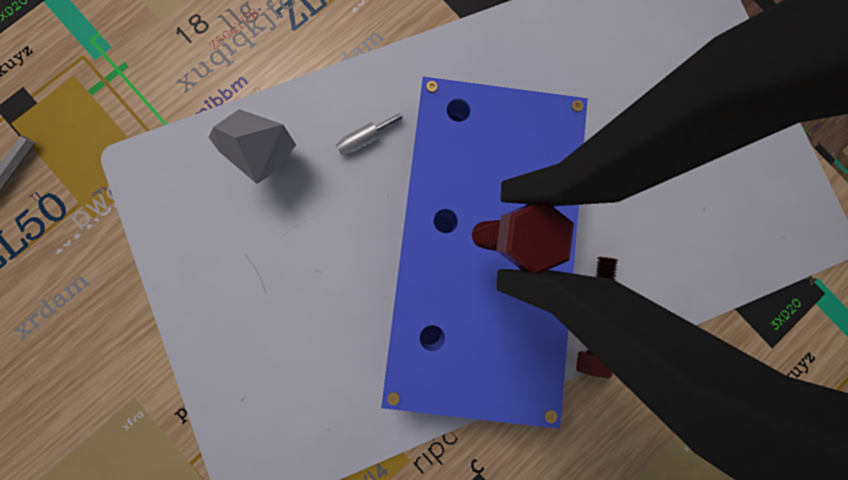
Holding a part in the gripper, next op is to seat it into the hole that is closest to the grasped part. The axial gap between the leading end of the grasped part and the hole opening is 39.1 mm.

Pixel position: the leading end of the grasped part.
[484, 235]
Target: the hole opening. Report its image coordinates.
[445, 221]
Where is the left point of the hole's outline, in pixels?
[433, 220]
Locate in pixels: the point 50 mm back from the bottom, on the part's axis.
[522, 236]
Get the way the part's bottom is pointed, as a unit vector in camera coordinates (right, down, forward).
[-0.10, 0.00, 1.00]
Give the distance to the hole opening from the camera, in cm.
23.5 cm
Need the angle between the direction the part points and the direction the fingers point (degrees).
14 deg
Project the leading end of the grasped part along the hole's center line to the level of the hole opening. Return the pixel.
[471, 242]
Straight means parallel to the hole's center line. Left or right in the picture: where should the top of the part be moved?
Left
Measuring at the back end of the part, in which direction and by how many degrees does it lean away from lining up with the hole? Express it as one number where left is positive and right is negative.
-3°
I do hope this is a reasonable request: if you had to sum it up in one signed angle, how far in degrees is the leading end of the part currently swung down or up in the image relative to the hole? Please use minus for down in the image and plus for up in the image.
+6°
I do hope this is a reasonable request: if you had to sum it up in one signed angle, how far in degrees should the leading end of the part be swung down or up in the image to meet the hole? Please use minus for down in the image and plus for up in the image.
-6°
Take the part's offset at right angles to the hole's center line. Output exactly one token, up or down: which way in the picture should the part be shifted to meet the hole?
up
